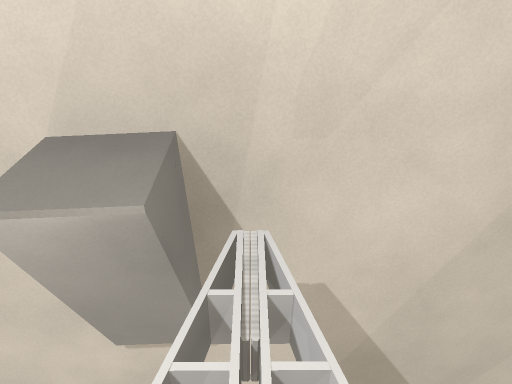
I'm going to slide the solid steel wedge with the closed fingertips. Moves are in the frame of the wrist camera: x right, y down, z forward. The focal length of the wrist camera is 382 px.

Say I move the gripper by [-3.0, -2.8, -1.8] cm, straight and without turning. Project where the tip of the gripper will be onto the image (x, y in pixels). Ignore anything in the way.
[124, 143]

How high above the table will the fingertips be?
2.1 cm

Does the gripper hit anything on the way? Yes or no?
Yes

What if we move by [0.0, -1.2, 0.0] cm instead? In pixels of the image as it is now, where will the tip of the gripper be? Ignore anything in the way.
[251, 207]

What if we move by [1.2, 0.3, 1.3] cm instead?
[289, 254]

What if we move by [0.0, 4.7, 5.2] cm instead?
[252, 342]

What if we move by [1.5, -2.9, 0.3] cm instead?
[302, 149]

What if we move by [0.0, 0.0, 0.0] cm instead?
[250, 251]

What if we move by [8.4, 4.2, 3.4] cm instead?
[475, 349]
